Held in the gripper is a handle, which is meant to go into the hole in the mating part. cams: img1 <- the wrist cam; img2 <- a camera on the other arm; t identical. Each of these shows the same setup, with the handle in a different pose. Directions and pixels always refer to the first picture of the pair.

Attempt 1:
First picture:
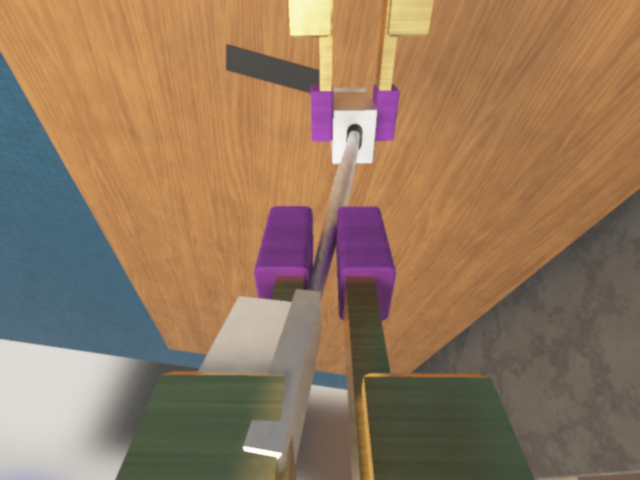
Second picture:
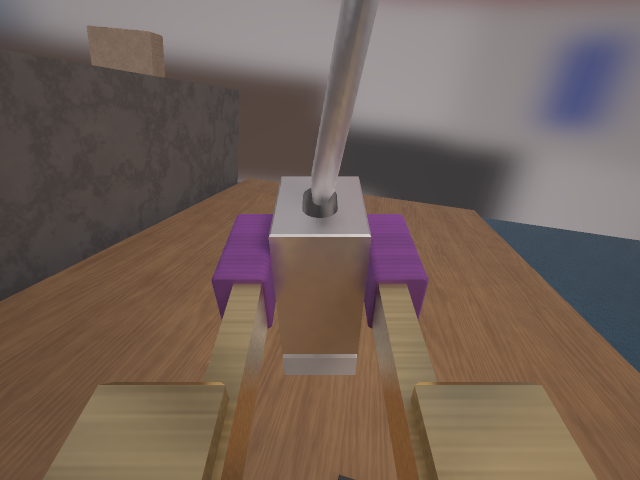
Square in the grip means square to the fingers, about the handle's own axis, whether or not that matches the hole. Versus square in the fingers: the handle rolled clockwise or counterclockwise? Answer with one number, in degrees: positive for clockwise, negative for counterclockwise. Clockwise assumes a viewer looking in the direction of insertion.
0
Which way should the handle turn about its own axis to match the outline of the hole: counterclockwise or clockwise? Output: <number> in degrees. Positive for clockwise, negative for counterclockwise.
0
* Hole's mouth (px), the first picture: [354, 138]
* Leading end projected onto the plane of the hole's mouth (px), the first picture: [354, 139]

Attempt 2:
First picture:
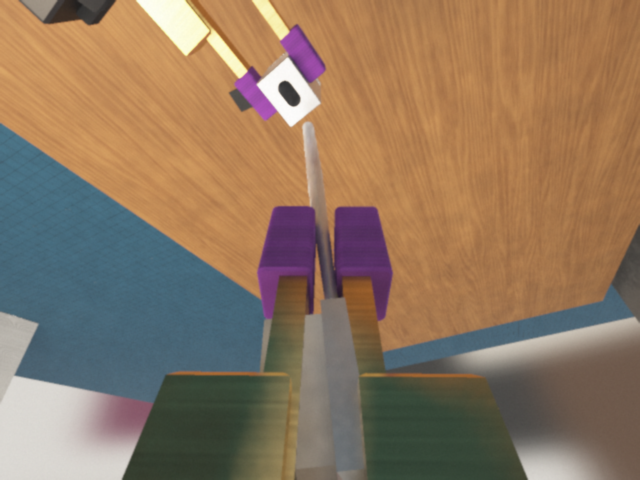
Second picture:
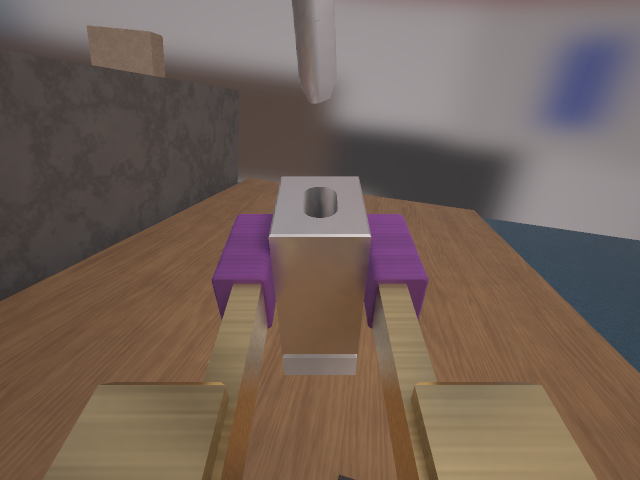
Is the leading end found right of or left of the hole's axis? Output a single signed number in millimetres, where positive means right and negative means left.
+8.8
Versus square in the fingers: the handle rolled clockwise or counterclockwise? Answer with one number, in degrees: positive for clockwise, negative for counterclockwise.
-4
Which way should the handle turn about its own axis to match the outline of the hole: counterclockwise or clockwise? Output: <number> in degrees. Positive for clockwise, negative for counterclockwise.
-33
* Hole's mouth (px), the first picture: [289, 94]
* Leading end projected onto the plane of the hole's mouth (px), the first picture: [309, 119]

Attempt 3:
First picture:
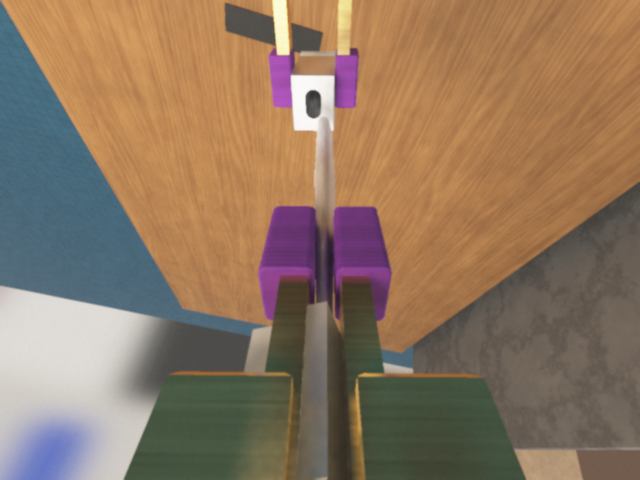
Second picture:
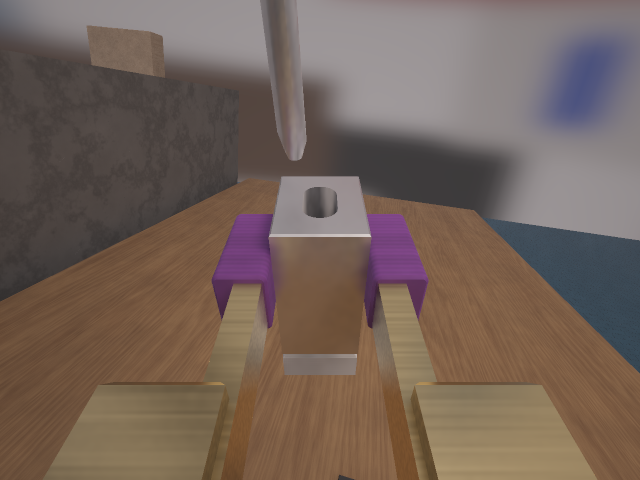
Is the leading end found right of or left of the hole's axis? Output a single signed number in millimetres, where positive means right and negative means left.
+6.5
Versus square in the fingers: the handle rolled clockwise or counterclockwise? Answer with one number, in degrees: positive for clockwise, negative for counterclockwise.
-17
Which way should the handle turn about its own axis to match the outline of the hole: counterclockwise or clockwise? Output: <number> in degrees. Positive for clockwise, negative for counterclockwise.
+17
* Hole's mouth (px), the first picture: [313, 104]
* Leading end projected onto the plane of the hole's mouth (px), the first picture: [325, 118]

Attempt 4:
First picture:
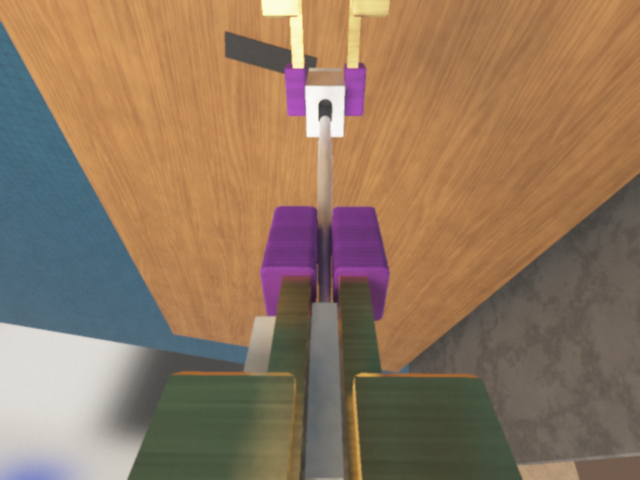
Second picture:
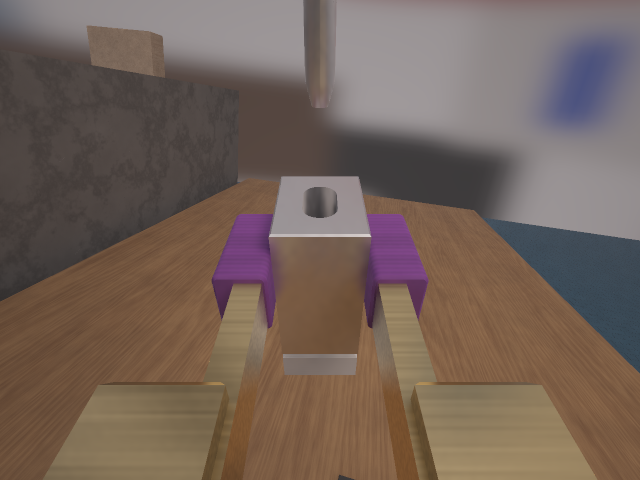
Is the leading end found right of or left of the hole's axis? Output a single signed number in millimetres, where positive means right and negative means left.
0.0
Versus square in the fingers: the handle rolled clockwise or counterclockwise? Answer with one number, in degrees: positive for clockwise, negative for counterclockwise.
0
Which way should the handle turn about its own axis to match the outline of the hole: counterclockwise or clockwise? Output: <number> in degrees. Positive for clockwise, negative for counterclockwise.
0
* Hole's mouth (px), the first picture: [325, 112]
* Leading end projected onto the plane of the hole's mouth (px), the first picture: [325, 112]
